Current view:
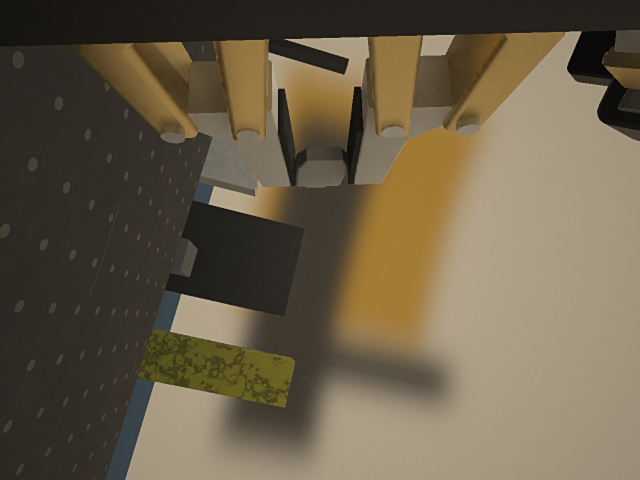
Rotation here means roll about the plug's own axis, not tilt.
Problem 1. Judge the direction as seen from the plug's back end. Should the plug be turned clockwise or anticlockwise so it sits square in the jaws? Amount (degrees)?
clockwise, 1°

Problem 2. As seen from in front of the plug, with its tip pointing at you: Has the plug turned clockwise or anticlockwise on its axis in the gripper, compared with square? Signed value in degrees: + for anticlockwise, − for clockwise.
-1

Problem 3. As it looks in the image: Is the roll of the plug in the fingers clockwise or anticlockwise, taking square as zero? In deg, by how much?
anticlockwise, 1°

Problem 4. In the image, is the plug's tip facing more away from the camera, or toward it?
away
